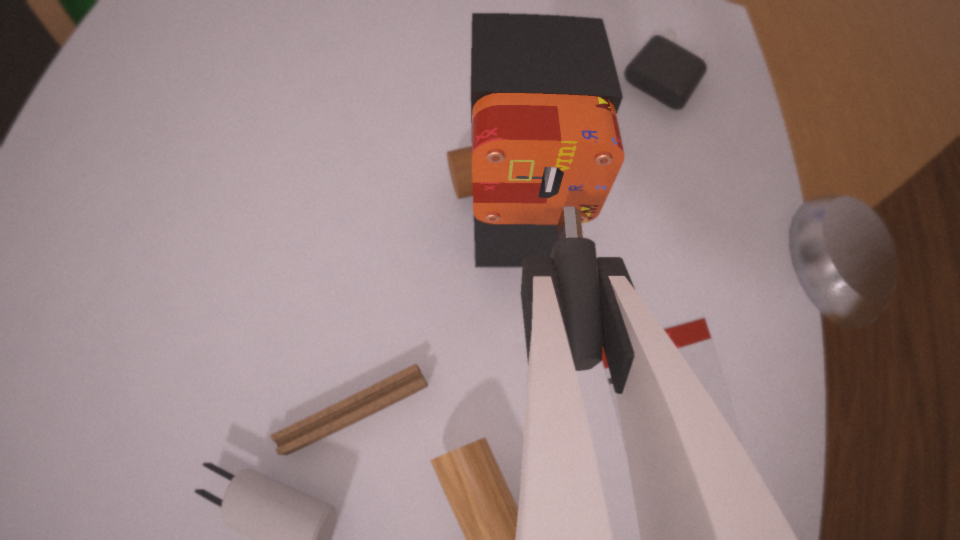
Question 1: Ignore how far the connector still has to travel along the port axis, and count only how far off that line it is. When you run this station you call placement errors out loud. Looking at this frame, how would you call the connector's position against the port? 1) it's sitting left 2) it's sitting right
2
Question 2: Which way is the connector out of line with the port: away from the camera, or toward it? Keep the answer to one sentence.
It is out of line away from the camera.
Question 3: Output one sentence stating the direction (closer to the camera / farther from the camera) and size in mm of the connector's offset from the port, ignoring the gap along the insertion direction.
The connector is 3.2 mm farther from the camera.
